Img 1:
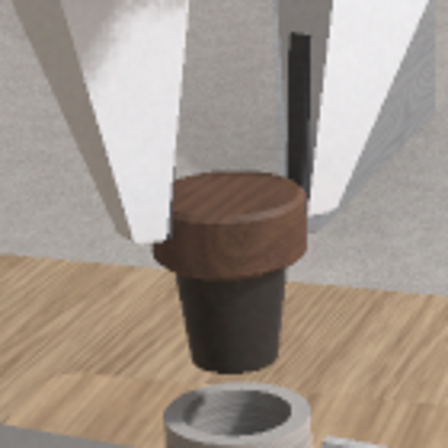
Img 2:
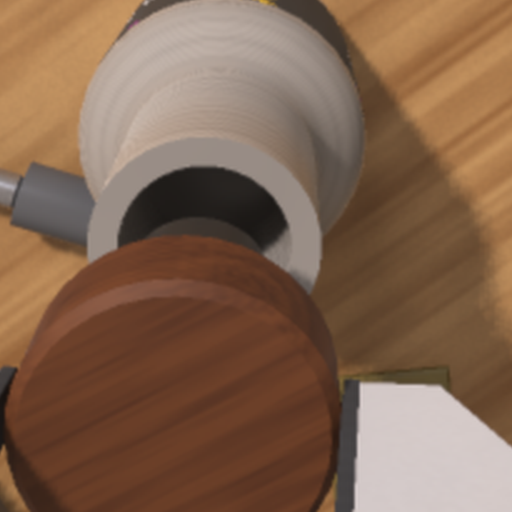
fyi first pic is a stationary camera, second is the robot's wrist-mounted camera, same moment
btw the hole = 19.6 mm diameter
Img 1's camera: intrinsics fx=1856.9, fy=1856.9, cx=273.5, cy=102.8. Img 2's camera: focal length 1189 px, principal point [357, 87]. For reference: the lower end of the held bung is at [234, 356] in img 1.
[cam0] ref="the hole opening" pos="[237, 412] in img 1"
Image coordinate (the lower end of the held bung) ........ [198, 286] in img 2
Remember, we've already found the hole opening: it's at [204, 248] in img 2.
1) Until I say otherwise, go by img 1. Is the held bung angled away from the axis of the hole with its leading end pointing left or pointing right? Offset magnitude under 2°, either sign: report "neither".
neither
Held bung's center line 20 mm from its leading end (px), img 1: [230, 249]
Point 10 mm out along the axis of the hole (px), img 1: [234, 360]
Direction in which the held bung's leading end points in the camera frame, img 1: [0.04, 0.96, 0.27]
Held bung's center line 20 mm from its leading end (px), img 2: [184, 379]
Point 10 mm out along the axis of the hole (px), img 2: [198, 284]
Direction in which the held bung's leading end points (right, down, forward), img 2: [-0.07, -0.24, 0.97]
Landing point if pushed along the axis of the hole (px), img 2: [204, 248]
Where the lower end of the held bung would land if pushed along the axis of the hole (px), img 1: [237, 412]
